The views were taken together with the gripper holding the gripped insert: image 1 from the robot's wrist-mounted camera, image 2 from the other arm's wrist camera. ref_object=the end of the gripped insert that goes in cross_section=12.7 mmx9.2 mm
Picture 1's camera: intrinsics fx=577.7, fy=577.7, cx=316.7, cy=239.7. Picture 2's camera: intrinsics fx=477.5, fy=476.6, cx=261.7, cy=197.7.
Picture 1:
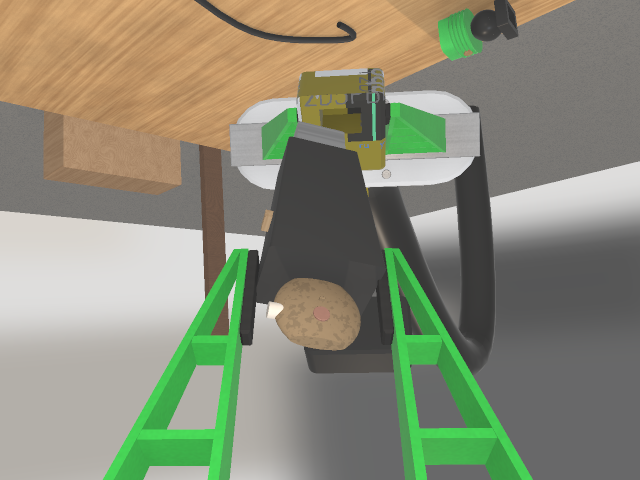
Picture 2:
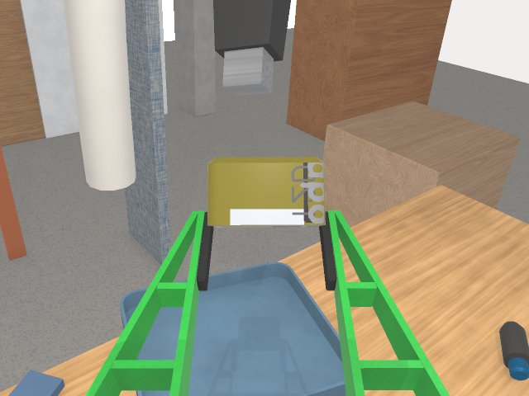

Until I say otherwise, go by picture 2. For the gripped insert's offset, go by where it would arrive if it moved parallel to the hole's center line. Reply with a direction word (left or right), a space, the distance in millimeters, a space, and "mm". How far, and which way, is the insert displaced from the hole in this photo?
left 5.1 mm
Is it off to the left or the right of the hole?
left
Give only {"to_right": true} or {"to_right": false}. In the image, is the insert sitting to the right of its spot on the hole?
{"to_right": false}
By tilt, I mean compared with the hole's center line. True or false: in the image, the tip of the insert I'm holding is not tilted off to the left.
False
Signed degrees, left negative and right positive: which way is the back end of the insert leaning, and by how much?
+3°
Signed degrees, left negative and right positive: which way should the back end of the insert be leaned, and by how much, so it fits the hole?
-3°
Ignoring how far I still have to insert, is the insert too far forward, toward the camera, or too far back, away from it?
It's too far back.
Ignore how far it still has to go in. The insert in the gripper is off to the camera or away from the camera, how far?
Away from the camera, 12.9 mm.
